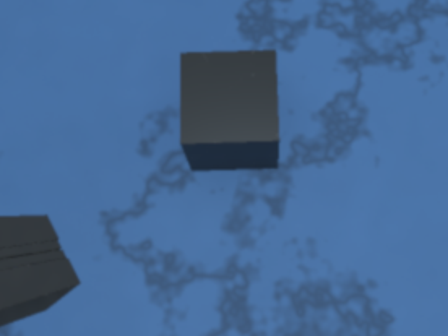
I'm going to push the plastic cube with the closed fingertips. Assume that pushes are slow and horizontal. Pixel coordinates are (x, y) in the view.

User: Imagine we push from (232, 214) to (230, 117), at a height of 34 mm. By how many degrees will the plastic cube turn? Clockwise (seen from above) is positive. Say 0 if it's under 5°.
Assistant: 0

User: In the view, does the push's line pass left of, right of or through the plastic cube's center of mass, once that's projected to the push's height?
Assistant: Through it
